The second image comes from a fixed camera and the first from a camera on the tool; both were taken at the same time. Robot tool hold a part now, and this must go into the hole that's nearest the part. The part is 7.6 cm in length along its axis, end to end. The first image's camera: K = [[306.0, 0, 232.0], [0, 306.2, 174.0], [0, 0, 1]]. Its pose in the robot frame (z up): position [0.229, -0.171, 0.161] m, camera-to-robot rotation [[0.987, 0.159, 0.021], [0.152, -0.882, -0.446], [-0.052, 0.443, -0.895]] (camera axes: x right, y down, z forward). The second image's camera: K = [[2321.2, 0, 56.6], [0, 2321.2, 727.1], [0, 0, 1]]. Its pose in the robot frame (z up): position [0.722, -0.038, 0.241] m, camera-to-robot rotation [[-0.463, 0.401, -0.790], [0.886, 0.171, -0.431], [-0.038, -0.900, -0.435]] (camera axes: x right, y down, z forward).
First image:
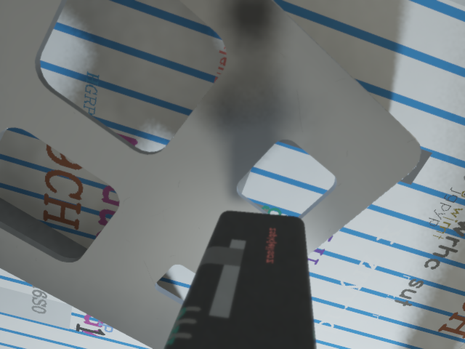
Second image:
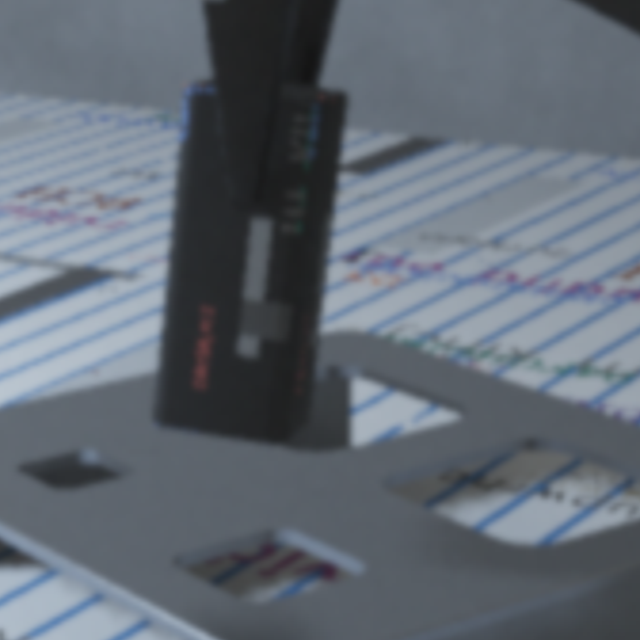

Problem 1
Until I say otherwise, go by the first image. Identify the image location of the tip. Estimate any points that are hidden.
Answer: (259, 248)
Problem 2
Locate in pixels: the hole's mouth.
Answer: (285, 186)
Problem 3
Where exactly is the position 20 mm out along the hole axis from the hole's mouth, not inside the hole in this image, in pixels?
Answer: (291, 210)
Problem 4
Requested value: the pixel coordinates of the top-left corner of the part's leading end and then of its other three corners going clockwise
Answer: (221, 210), (303, 217), (296, 285), (221, 275)
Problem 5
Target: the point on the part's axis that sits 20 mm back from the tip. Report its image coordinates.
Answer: (254, 284)
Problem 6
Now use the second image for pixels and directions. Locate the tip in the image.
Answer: (231, 423)
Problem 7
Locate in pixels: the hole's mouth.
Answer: (268, 564)
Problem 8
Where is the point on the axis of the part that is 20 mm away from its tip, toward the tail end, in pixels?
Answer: (241, 338)
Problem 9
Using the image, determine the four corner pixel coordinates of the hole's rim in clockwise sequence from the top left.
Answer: (161, 559), (282, 525), (376, 569), (252, 605)
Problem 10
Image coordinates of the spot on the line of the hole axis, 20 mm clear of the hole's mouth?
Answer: (268, 482)
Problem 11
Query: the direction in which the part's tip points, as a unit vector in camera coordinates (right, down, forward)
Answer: [-0.08, 0.93, 0.36]
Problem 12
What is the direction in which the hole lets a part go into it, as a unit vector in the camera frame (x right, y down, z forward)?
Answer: [0.04, 0.90, 0.43]
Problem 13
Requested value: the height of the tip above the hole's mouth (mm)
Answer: 30 mm
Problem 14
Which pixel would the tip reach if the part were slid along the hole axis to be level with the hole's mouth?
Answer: (232, 541)
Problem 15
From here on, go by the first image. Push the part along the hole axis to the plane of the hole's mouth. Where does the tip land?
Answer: (258, 207)
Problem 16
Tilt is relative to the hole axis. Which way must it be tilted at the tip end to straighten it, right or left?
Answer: left
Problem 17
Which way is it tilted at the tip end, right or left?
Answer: right
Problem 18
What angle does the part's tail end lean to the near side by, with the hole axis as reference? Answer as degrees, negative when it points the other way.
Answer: 6
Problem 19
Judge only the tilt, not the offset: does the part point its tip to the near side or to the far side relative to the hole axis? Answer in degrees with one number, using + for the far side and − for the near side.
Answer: 6
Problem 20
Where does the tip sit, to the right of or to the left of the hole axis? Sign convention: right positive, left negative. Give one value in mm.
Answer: -14
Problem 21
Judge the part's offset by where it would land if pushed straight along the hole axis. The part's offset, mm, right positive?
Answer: -14 mm
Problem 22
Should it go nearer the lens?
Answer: Yes
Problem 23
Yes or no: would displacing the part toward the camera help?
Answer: Yes
